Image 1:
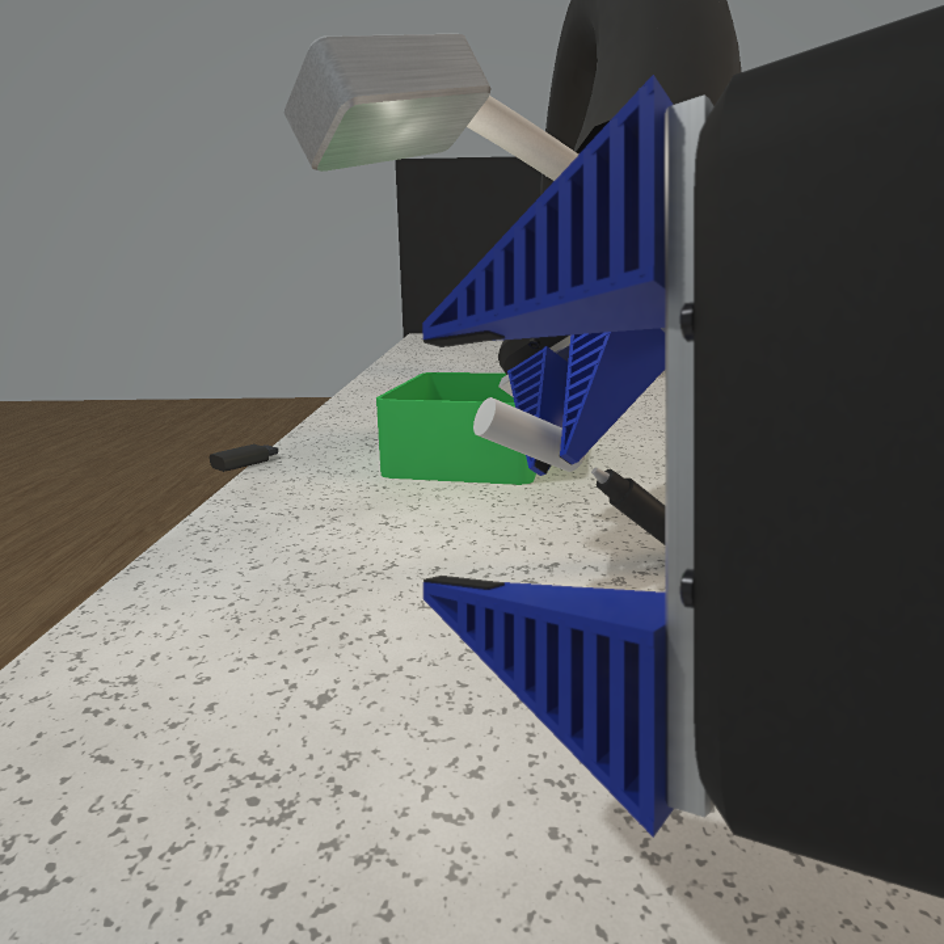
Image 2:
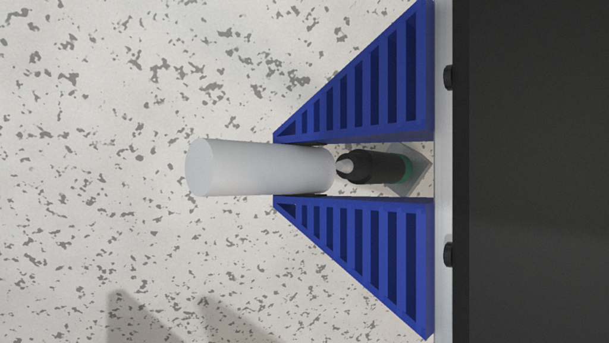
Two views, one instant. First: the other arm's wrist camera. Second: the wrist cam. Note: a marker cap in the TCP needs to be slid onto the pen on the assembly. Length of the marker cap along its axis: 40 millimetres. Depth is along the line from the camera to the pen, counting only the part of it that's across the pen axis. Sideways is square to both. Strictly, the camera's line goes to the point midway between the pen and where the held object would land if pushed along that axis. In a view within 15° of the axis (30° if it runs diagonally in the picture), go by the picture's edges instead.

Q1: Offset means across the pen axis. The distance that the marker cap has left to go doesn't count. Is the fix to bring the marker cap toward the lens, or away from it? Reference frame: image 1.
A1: Away from the lens, 1.8 mm.

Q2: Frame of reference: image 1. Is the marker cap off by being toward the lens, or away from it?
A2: Toward the lens, 1.8 mm.

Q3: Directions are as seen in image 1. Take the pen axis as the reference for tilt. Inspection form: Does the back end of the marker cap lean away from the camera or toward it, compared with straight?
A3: The back end leans 9° toward the camera.

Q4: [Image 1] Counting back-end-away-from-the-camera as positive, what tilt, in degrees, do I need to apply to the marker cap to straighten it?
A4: 9 degrees

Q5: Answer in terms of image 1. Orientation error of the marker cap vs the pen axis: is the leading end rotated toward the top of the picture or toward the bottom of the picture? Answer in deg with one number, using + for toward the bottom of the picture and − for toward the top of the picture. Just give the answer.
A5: -13

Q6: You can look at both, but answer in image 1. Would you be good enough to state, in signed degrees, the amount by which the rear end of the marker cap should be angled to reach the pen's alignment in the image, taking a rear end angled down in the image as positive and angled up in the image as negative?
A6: -13°
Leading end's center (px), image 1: (575, 454)
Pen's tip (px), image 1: (594, 470)
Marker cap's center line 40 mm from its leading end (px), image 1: (484, 416)
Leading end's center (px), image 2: (319, 170)
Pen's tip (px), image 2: (339, 165)
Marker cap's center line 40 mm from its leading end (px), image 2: (199, 167)
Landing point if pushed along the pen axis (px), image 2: (336, 170)
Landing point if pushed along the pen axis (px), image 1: (596, 471)

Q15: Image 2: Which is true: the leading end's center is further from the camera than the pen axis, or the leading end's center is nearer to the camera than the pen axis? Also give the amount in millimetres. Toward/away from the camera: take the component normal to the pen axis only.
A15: Further, 0.7 mm
